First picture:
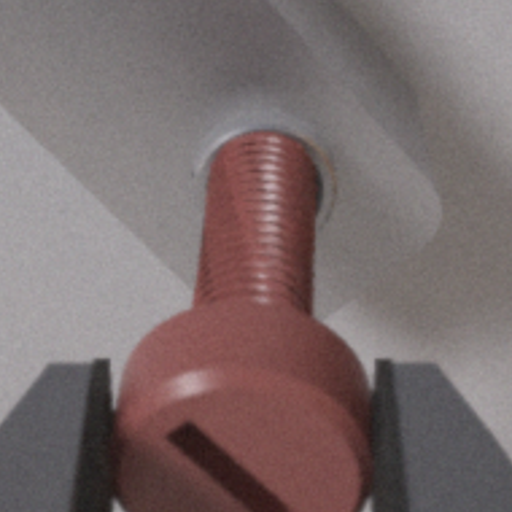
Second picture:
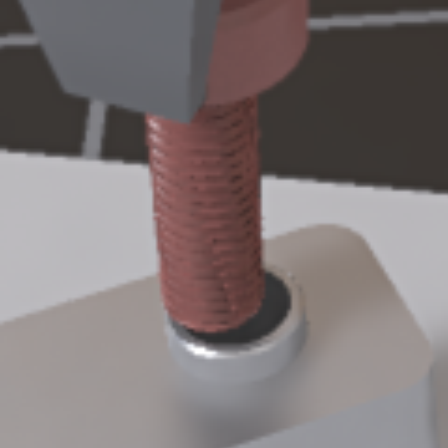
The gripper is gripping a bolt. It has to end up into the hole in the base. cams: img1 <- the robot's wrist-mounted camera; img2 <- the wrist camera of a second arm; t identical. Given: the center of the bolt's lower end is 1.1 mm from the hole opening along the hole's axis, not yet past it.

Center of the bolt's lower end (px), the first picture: x=263, y=176
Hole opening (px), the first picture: x=264, y=192
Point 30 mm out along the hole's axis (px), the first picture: x=268, y=335
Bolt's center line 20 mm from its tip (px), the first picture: x=255, y=281
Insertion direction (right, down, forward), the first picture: [0.00, -0.59, 0.81]
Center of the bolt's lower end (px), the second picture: x=212, y=294
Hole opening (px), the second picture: x=234, y=304
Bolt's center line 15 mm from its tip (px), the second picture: x=207, y=199
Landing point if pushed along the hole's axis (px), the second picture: x=213, y=301
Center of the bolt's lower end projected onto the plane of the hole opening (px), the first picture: x=263, y=172
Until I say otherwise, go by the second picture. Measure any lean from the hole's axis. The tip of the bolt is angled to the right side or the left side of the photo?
It is angled to the left side.
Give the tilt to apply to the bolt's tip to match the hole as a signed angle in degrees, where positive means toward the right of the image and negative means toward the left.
+3°
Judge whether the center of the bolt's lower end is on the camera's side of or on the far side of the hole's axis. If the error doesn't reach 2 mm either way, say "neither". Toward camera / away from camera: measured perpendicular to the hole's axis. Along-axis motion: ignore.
neither
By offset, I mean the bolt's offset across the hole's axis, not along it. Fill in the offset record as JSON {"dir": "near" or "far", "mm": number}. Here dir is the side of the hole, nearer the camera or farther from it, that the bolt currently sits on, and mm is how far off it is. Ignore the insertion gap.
{"dir": "far", "mm": 1.0}
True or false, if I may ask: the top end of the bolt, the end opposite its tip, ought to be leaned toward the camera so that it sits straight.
False
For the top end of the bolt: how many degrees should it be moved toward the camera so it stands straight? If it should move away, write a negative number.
-5°
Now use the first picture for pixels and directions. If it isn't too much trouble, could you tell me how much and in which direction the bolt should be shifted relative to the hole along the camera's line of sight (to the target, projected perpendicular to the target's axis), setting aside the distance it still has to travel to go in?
2.4 mm away from the camera
